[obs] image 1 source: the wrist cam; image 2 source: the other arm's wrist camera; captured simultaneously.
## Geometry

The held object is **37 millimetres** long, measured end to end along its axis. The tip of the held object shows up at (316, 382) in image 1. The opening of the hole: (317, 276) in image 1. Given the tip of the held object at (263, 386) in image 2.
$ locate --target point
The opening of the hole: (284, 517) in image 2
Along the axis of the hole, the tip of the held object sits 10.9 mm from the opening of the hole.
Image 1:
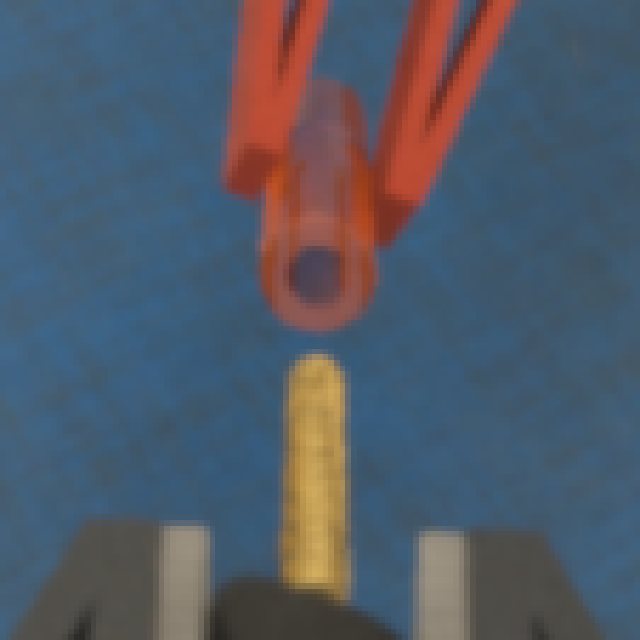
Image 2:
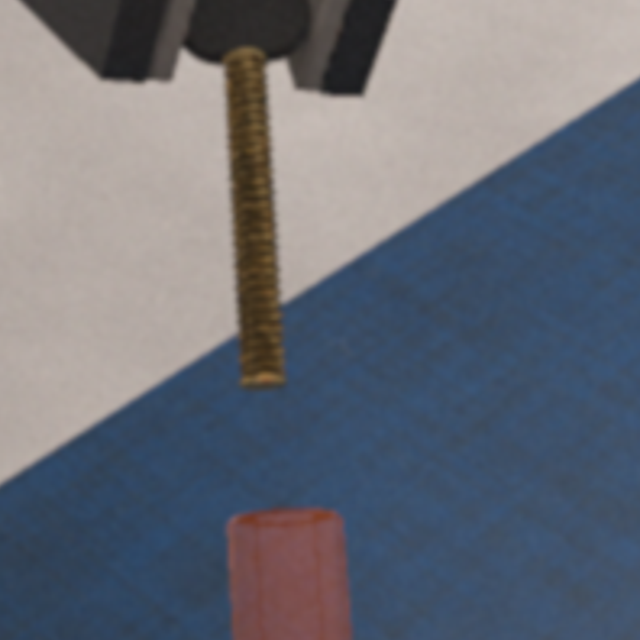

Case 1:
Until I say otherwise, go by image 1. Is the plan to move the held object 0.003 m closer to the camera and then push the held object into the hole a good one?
Yes. It's already straight, so go ahead.
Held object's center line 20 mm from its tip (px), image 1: (314, 531)
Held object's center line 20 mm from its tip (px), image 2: (250, 153)
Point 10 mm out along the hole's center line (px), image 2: (277, 388)
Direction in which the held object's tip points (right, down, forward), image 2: [0.04, 0.91, -0.41]
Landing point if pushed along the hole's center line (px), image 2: (271, 524)
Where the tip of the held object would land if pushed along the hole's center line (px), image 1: (317, 318)
